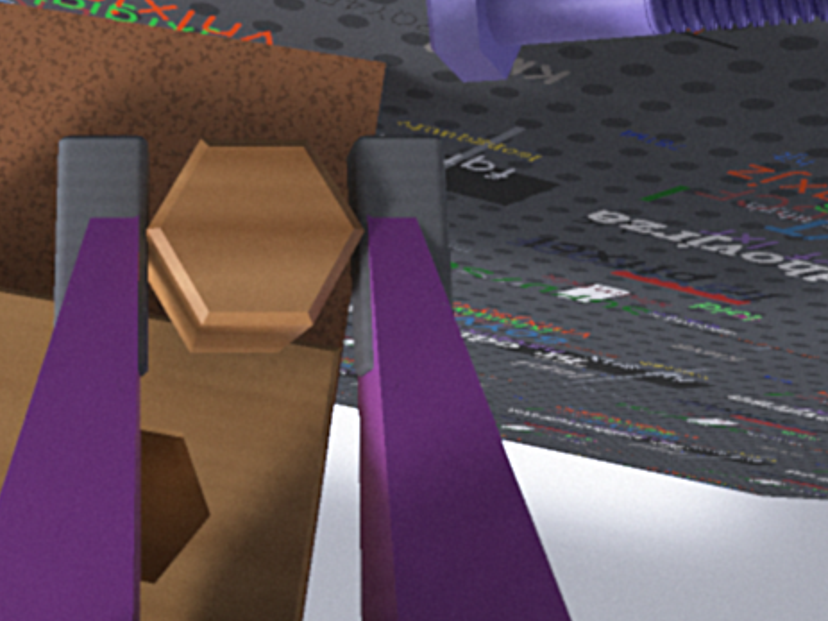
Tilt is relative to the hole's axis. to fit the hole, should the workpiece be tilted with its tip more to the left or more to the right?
right
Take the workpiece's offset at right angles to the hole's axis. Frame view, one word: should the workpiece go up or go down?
down
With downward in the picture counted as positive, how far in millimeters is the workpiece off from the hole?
-25.1 mm
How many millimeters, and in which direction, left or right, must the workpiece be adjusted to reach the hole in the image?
13.0 mm, left
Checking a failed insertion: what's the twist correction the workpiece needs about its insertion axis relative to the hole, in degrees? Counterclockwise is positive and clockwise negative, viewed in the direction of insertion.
-10°
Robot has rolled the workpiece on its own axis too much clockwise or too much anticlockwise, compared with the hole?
anticlockwise
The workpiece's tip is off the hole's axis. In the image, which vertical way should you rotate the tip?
Down
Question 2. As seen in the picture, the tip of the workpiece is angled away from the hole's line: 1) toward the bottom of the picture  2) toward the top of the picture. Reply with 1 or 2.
2
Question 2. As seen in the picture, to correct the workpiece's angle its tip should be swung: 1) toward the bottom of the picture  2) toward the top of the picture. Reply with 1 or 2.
1
